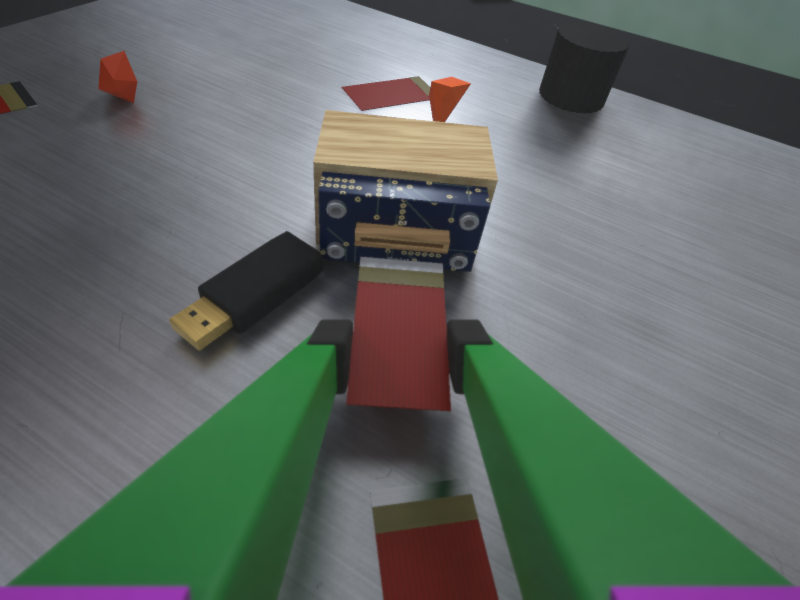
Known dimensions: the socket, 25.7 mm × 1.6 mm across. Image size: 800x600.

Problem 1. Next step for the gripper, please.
It's lined up and straight, so slide it straight in.

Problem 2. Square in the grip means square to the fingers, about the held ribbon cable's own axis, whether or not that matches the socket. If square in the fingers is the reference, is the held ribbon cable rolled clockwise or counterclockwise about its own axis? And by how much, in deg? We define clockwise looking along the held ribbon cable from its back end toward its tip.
Clockwise, 6°

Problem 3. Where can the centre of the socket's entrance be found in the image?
(402, 243)

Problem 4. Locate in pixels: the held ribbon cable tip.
(401, 260)

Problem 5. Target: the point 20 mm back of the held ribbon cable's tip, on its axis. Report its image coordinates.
(400, 311)

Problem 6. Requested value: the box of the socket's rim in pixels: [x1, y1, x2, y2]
[360, 237, 443, 249]

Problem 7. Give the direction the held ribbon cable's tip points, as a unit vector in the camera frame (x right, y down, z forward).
[0.02, -0.75, 0.66]

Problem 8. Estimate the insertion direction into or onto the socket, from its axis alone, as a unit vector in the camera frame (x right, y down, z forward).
[0.02, -0.75, 0.66]

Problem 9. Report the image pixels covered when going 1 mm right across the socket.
3.2

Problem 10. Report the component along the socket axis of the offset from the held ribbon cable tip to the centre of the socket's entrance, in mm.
7.8 mm

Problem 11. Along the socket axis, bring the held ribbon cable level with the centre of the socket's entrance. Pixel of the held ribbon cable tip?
(402, 243)

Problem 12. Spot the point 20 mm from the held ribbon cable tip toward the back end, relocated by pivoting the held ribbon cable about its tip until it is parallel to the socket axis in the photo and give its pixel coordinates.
(400, 311)

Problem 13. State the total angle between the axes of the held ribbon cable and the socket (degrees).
0°
